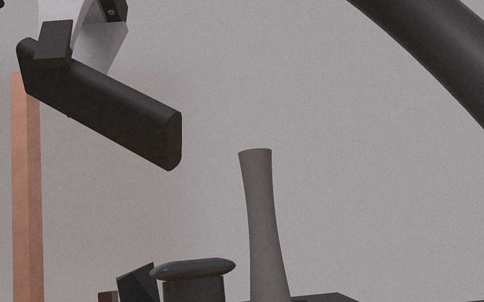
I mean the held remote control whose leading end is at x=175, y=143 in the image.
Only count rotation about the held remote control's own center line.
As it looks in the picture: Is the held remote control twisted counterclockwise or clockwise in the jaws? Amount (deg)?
Clockwise, 18°

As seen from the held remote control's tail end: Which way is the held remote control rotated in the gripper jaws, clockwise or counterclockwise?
Counterclockwise

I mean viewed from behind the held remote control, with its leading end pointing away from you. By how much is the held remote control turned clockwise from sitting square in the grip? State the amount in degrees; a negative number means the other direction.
-18

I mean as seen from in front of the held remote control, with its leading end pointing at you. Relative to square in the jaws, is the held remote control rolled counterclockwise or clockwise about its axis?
Clockwise
